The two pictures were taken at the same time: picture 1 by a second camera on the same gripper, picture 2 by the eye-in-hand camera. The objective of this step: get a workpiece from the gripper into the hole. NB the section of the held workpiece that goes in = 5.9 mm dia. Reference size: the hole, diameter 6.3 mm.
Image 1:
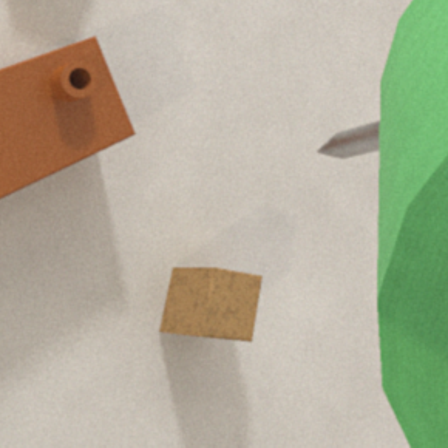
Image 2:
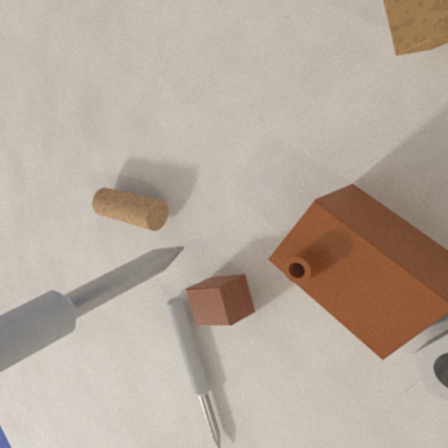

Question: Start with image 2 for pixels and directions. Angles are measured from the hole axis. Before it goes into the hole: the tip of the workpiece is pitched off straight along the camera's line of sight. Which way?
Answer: Toward the lens
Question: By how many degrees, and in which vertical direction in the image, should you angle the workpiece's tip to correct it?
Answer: 4° down
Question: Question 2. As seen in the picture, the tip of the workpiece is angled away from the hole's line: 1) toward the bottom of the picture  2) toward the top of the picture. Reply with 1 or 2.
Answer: 2
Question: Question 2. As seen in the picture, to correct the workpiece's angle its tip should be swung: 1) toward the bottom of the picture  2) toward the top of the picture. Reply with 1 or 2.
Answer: 1
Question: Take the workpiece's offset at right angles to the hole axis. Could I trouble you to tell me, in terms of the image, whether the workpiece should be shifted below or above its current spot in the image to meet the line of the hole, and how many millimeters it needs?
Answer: Below, 21.0 mm
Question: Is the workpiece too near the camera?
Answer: Yes
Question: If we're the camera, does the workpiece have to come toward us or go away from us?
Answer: away from us
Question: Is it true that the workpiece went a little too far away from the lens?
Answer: No
